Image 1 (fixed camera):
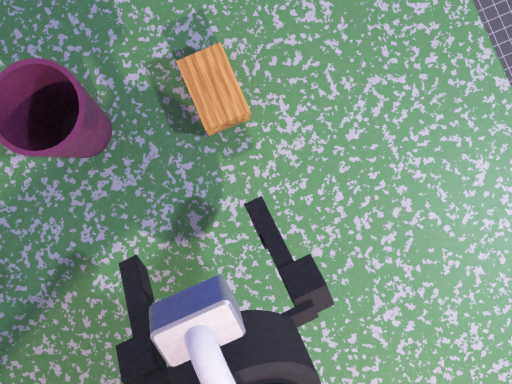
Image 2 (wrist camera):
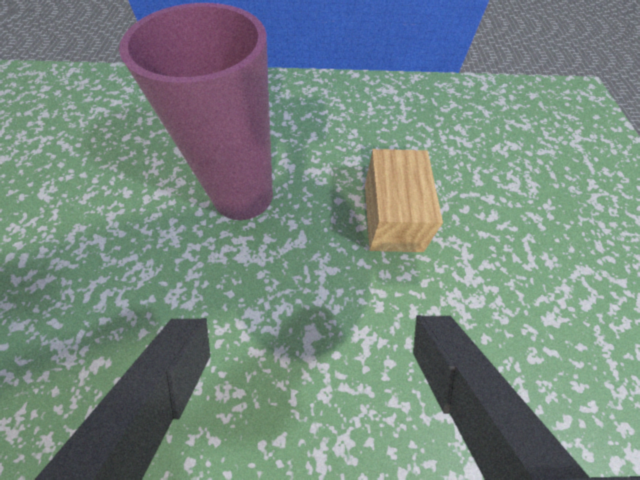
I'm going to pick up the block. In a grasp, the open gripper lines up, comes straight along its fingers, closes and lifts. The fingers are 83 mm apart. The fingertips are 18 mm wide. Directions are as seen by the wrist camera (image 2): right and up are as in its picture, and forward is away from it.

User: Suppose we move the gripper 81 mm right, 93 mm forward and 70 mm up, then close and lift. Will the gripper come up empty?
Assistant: Yes.
